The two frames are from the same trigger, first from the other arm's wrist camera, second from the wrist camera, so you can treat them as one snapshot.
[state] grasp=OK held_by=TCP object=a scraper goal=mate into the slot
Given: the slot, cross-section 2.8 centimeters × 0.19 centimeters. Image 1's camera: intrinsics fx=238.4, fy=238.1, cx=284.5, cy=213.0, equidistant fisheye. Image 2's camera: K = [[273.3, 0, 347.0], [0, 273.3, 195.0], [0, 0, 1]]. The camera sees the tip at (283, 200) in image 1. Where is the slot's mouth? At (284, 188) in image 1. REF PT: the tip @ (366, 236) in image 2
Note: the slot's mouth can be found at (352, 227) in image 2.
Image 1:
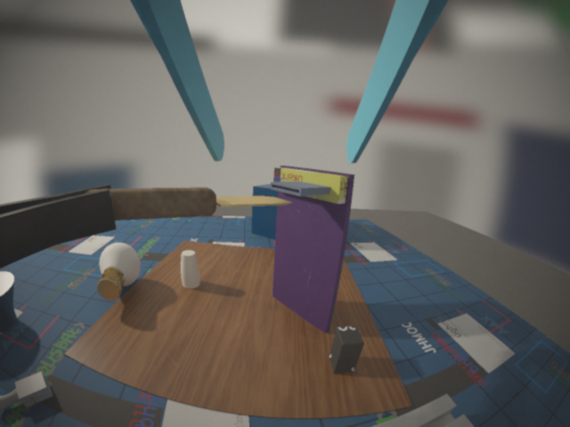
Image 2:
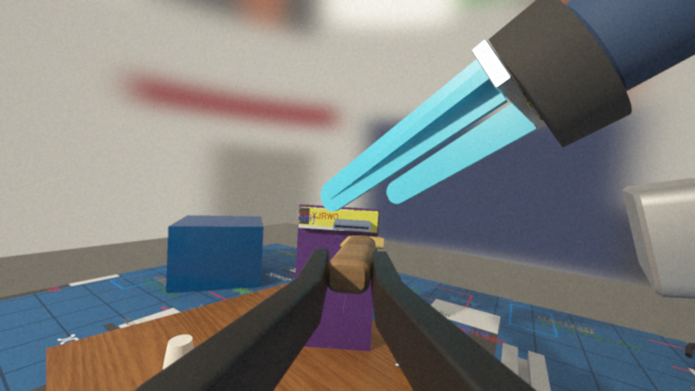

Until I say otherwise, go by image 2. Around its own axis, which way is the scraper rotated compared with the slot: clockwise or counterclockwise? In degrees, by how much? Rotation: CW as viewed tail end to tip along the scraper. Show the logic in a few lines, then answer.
Across its tip, its midline runs from (354, 236) to (378, 237)
Matched to the slot, that would run from (354, 235) to (378, 237)
So it's rolled about 1° counterclockwise
Answer: Counterclockwise, 1°
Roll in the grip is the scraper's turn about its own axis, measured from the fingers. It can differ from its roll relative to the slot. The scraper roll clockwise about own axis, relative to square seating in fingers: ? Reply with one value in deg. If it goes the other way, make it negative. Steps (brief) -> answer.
Across its tip, its midline runs from (354, 236) to (378, 237)
Square in the fingers, that would run from (354, 236) to (378, 237)
So it's rolled about 0°
Answer: 0
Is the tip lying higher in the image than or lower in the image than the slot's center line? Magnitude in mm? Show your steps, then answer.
Tip at (366, 236), slot at (352, 227)
Gap along the axis ≈ 10.5 mm
Pushed straight in, it lands at (365, 234)
Its miss has a component of 6.9 px down in the image
Scale that way ≈ 1.2 px/mm
Offset = 6.9 / 1.2 = 5.8 mm
Answer: Lower, 5.8 mm
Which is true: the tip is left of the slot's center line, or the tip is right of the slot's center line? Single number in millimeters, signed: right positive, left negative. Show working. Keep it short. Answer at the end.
Tip at (366, 236), slot at (352, 227)
Gap along the axis ≈ 10.5 mm
Pushed straight in, it lands at (365, 234)
Its miss has a component of 13.7 px right
Scale that way ≈ 1.21 px/mm
Offset = 13.7 / 1.21 = 11.3 mm
Answer: +11.3
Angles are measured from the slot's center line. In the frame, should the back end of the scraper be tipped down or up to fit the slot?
down
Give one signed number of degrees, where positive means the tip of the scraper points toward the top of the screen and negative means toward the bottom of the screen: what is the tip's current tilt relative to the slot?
-3
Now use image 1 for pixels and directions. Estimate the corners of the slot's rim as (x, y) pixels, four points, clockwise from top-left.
(271, 184), (299, 190), (298, 193), (271, 187)
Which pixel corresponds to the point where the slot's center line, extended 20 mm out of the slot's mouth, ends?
(259, 189)
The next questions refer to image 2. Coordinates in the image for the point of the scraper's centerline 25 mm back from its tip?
(363, 241)
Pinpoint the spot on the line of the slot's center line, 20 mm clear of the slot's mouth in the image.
(352, 231)
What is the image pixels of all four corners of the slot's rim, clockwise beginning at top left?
(335, 225), (369, 227), (369, 229), (335, 227)
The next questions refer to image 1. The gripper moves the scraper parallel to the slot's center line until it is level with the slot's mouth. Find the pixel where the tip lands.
(295, 199)
